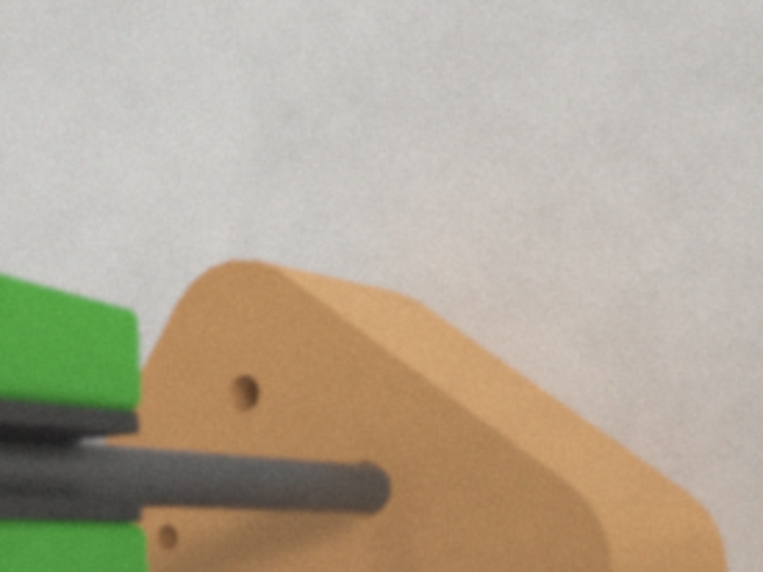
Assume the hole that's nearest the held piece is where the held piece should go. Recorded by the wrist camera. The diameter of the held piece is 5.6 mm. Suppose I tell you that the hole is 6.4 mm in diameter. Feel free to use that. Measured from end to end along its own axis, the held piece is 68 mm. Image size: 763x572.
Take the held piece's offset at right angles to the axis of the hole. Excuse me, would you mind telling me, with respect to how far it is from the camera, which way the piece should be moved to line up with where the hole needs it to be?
Farther from the camera
